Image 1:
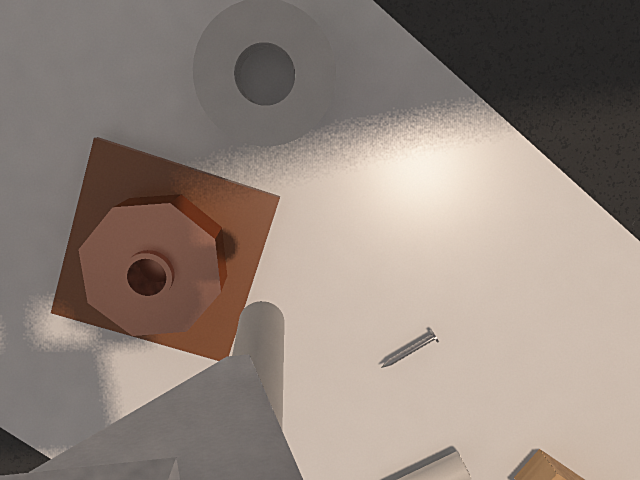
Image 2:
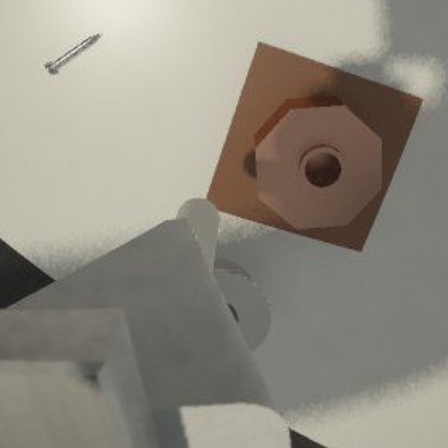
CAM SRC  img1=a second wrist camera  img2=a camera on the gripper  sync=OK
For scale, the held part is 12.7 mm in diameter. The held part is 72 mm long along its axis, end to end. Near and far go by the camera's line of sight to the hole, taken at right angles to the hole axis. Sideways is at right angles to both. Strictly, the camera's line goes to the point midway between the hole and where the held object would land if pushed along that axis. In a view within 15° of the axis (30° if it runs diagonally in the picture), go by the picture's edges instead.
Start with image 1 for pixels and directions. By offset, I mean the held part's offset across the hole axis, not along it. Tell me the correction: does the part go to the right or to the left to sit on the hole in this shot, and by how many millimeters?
To the left, 38.0 millimeters
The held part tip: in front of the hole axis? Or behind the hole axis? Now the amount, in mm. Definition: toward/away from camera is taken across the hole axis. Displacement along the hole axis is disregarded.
In front, 20.0 mm
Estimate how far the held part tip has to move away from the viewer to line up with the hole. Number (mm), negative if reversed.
20.0
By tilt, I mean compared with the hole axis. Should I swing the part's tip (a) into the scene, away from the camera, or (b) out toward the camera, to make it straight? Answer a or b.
a
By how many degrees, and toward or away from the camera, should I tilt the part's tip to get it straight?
3 degrees, away from the camera.
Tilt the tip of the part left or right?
Right
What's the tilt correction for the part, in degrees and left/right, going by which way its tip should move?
2° right
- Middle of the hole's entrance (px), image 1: (146, 277)
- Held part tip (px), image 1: (261, 322)
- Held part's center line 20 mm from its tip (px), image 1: (258, 357)
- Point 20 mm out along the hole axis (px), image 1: (130, 295)
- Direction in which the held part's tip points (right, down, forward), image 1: [-0.05, -0.30, 0.95]
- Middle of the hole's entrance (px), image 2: (323, 170)
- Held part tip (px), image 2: (198, 218)
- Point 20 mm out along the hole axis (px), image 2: (331, 188)
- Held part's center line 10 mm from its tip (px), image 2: (195, 229)
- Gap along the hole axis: 44.8 mm
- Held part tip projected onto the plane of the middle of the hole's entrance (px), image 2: (207, 171)
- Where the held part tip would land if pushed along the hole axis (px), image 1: (268, 275)
